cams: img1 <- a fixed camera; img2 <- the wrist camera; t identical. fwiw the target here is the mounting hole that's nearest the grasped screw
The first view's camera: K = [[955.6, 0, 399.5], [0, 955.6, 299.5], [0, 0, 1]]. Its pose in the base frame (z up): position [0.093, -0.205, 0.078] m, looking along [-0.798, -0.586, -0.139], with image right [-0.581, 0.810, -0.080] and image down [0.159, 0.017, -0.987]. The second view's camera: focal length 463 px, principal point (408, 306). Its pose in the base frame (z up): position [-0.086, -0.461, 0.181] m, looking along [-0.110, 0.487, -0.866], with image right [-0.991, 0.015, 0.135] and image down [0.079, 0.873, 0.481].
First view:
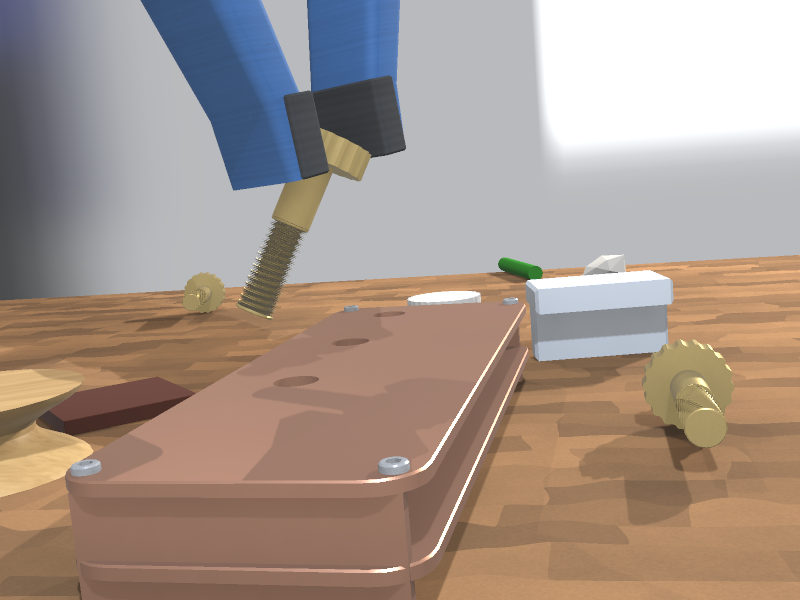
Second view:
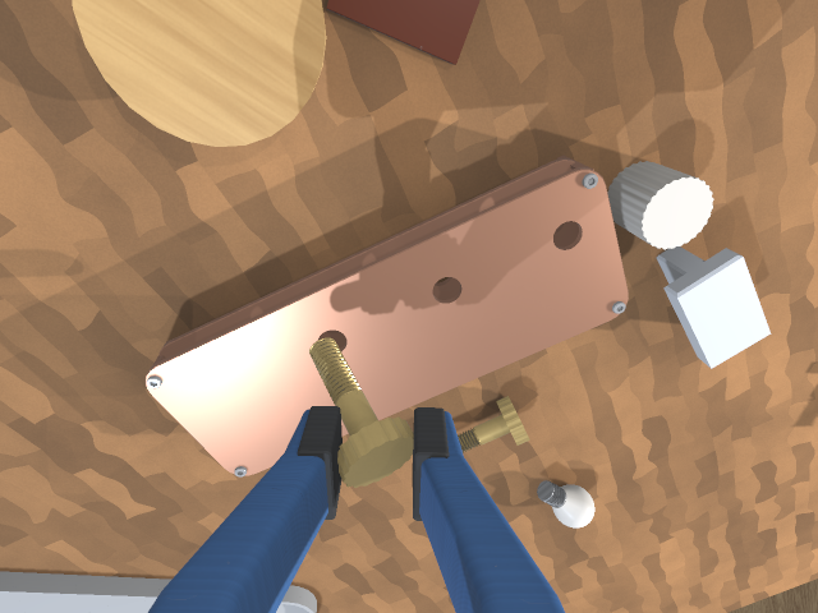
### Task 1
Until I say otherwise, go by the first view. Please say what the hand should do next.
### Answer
Swing the grasped screw's back end 28 degrees left and 3 degrees toward the camera, pivoting on its leading end. Shift the grasped screw 8.5 mm right and 4.9 mm toward the camera. Then push it straight in.
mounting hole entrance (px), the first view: (296, 381)
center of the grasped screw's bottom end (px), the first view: (253, 312)
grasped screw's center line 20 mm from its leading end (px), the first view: (284, 237)
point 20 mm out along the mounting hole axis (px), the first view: (288, 300)
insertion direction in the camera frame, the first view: [0.08, 0.99, 0.14]
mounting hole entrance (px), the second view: (332, 342)
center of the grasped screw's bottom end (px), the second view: (322, 347)
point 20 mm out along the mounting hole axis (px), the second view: (331, 373)
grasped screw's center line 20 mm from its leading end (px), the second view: (345, 391)
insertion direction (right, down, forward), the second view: [-0.13, -0.48, 0.87]
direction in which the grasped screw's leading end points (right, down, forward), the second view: [-0.48, -0.66, 0.58]
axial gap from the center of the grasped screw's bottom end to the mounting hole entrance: 17.1 mm
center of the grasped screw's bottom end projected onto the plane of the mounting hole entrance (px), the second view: (323, 321)
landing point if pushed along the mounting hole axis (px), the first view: (260, 380)
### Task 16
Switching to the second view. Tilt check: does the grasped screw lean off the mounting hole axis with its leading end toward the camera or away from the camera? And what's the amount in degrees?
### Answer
toward, 16 degrees
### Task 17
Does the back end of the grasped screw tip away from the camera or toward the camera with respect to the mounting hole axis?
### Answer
away
